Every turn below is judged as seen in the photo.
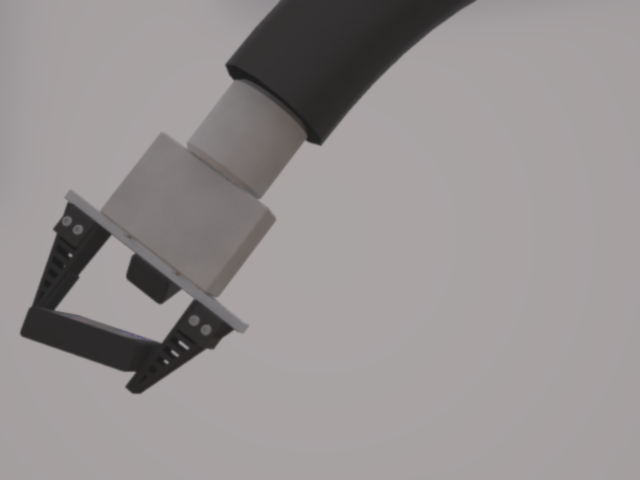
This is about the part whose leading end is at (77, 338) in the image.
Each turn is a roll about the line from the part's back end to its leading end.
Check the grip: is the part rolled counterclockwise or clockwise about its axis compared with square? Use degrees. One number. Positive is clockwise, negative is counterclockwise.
-19

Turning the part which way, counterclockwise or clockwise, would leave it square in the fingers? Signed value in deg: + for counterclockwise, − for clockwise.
-19

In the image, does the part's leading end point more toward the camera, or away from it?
toward
